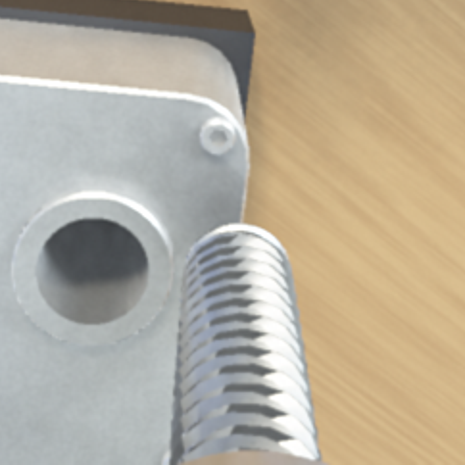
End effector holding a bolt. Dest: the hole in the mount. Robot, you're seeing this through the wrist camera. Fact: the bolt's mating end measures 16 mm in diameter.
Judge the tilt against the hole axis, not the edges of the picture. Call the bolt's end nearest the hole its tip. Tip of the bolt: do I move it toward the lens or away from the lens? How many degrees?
Away from the lens, 5°
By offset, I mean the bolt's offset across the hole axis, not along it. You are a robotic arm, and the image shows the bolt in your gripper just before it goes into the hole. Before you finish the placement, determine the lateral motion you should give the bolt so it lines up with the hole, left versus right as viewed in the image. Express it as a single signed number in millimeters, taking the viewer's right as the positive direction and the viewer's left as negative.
-21.1 mm
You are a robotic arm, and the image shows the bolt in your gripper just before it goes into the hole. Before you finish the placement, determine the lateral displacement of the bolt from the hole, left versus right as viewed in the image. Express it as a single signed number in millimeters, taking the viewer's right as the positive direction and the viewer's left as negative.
+21.1 mm
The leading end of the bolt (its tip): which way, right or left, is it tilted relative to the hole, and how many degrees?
Right, 2°
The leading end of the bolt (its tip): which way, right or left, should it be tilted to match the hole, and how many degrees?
Left, 2°
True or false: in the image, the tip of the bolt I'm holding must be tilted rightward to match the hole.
False
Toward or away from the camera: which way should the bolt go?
Away from the camera
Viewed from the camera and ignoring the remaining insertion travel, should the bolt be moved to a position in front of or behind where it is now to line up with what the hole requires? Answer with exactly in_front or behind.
behind
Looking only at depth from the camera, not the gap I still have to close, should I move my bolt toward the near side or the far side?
Toward the far side.
